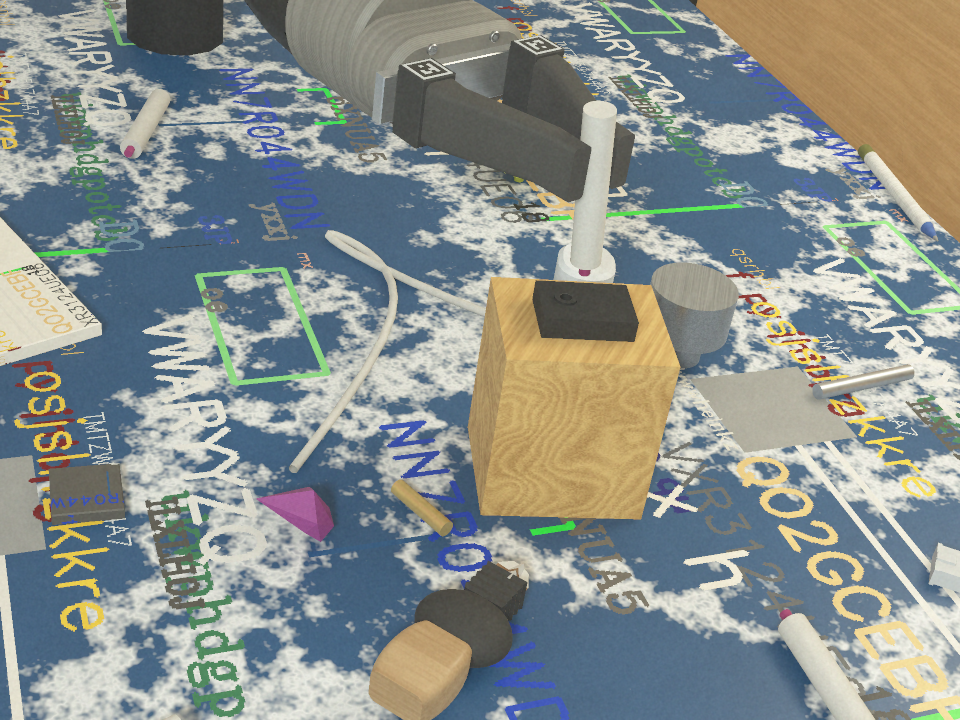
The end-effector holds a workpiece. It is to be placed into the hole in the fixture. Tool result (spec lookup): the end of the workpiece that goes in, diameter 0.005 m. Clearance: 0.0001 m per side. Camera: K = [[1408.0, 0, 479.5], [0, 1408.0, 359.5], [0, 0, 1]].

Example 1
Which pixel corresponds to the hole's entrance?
x=566, y=296

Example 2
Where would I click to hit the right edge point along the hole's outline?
x=572, y=298

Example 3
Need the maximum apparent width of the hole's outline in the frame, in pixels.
12 px

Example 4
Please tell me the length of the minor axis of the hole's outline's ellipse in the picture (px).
6 px

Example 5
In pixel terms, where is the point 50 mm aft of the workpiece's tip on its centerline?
x=594, y=172

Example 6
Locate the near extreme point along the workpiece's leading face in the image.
x=583, y=276

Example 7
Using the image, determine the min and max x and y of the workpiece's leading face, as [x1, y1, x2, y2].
[578, 269, 590, 276]

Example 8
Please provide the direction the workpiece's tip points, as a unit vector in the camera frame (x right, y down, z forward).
[-0.03, 0.75, 0.66]

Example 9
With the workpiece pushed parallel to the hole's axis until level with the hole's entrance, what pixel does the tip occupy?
x=577, y=306

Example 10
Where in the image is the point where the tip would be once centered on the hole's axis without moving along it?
x=572, y=263

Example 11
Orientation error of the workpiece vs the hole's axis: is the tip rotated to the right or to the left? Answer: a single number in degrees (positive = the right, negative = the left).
5

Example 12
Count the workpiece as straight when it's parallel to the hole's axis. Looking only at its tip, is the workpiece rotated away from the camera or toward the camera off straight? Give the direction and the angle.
Away from the camera, 6°

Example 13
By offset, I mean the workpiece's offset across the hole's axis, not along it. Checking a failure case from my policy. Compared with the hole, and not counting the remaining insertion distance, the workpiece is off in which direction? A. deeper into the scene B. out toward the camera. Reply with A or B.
B

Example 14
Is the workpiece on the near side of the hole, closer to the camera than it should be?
Yes

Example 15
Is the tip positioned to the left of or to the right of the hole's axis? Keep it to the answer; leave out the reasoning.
Right
